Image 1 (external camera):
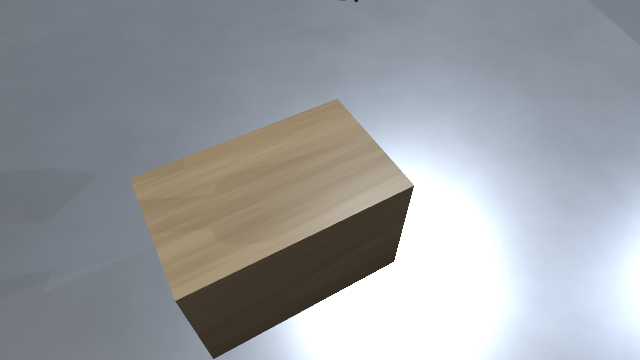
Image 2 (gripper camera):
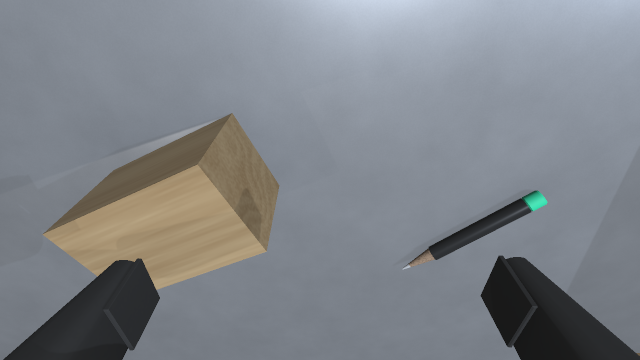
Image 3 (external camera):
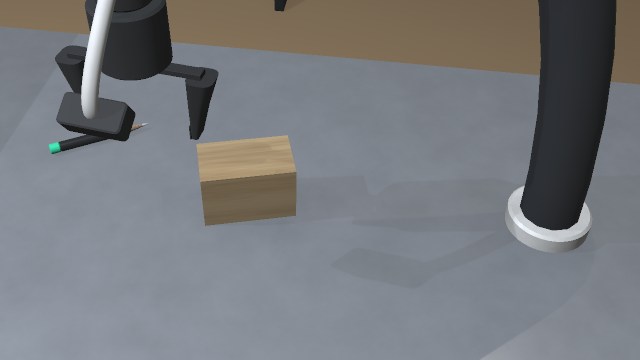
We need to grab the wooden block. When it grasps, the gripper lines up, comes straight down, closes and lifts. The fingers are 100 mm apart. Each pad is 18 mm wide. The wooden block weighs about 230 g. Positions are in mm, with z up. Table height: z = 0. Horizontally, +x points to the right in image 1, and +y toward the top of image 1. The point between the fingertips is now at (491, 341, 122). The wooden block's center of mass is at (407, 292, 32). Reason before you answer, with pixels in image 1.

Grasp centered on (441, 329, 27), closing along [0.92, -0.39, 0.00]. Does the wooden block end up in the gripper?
Open fingertips: (261, 144) and (439, 200)
Their height above the table: 27 mm
Way in: clear.
The fingers overlap it by 38 mm from their tips.
They meet a corner or a slope.
That's too steep for friction to hold.
Answer: No.
